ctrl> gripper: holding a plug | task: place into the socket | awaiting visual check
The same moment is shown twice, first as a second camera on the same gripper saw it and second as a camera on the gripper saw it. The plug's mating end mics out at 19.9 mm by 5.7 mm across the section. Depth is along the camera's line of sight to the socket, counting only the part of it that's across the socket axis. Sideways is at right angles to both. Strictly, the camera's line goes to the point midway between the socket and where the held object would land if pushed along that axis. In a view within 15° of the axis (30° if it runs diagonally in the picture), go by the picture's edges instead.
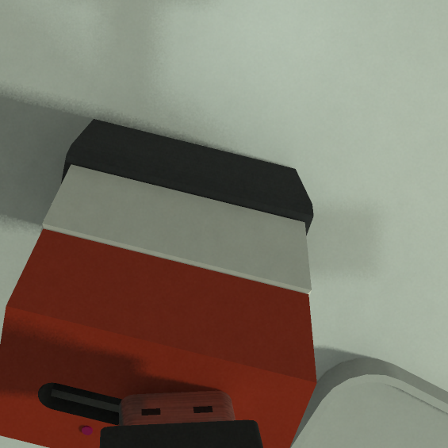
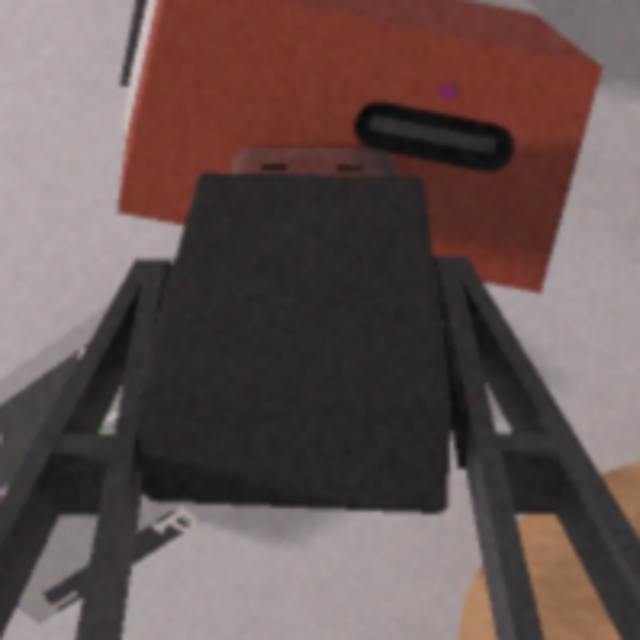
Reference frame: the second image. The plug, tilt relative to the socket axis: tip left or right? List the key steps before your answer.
Tip at x=314, y=168
30 mm back along its center line: x=303, y=311
If it were straight, that would be at x=350, y=285
The difference has a component of 54.1 px left
At about 10.39 px/mm, that's 54.1 / 10.39 = 5.2 mm
Its tail end leans asin(5.2 / 30) = 10° that way, so its tip points right
Final answer: Right

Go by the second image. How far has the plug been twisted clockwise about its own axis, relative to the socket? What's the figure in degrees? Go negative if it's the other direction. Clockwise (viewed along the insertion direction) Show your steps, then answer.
Across its tip, its midline runs from x=233, y=167 to x=395, y=170
Matched to the socket, that would run from x=235, y=149 to x=392, y=188
So it's rolled about 14° counterclockwise
Final answer: -14

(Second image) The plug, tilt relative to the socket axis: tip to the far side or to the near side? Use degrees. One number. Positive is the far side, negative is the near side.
-1
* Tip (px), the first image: x=175, y=405
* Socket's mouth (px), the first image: x=93, y=405
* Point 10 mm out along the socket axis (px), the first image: x=82, y=445
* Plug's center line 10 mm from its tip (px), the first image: x=179, y=442
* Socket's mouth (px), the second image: x=434, y=137
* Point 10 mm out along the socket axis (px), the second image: x=453, y=167
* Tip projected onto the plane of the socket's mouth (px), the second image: x=312, y=163
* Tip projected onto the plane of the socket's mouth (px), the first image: x=176, y=398

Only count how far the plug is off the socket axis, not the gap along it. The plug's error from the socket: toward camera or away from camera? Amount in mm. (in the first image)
Toward camera, 5.7 mm.

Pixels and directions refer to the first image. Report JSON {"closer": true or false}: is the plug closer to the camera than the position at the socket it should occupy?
{"closer": true}
